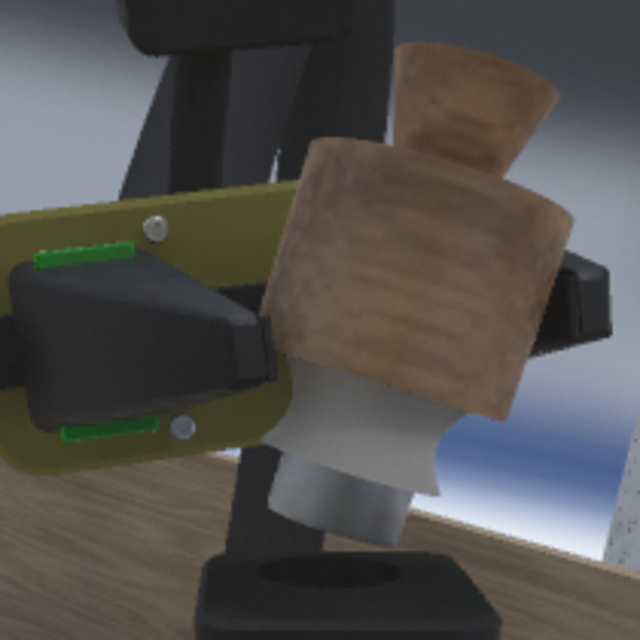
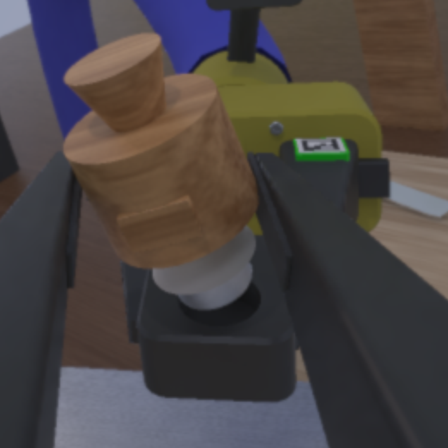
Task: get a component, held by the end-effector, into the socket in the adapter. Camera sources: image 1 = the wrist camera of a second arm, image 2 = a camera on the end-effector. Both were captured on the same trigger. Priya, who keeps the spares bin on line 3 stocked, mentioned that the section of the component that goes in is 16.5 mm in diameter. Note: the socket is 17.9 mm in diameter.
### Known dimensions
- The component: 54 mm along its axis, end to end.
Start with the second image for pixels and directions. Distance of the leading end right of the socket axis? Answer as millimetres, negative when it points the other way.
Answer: -0.4
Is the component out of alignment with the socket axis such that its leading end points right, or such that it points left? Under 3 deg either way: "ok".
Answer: Right
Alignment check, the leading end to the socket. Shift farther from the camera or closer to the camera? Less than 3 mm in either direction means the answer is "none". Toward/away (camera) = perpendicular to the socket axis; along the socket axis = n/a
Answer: none
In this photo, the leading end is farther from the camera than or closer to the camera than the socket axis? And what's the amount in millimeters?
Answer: 1.7 mm closer
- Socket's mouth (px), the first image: (329, 570)
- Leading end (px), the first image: (331, 525)
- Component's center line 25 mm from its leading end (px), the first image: (395, 325)
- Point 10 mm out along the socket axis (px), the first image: (330, 488)
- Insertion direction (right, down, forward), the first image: [0.00, 0.98, 0.20]
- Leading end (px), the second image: (215, 282)
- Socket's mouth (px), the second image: (218, 297)
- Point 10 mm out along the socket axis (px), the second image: (216, 258)
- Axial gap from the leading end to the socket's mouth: 5.3 mm
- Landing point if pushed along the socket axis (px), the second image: (217, 302)
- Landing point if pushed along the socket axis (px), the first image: (330, 567)
